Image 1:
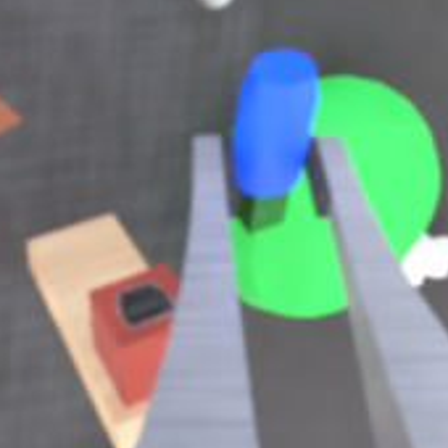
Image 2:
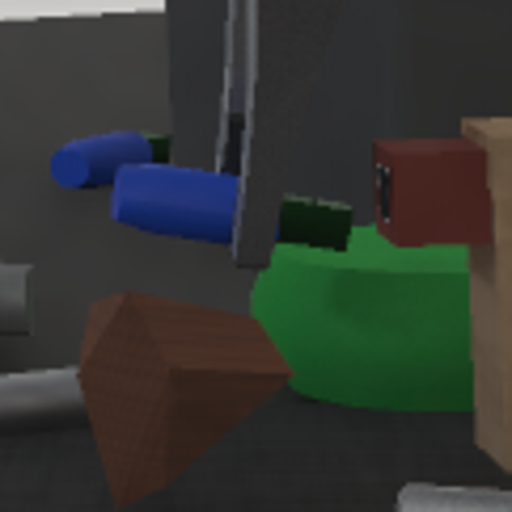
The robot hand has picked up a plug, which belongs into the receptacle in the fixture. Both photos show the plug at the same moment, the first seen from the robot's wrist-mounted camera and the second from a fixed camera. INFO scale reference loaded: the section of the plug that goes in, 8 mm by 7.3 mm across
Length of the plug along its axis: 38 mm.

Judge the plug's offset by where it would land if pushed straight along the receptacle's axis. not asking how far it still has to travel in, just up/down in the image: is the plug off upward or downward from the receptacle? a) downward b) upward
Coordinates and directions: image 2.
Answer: a
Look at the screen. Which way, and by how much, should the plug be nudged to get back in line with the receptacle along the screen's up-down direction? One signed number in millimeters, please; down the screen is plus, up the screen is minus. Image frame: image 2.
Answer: -5.4 mm
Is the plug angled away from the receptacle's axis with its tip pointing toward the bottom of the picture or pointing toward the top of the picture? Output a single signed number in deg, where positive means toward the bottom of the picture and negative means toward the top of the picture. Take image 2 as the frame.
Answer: 11
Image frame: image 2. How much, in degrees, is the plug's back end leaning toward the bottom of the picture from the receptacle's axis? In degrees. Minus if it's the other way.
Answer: -11
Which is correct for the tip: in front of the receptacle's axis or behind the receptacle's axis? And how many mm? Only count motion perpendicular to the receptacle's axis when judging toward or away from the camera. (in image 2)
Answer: Behind, 30.2 mm
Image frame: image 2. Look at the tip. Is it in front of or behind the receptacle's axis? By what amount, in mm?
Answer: Behind, 30.2 mm
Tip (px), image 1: [257, 216]
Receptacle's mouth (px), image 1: [144, 303]
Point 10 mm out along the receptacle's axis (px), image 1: [141, 259]
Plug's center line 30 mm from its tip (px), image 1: [277, 101]
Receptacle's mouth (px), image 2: [384, 193]
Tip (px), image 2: [346, 228]
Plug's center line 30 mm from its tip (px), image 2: [163, 200]
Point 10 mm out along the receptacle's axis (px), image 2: [319, 195]
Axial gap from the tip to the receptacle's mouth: 0.8 mm
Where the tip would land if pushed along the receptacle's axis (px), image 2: [351, 228]
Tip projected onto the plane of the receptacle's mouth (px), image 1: [257, 219]
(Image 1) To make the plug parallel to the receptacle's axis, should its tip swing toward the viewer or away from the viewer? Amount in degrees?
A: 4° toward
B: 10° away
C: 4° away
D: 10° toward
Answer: D
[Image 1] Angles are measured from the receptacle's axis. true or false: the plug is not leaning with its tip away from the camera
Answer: false
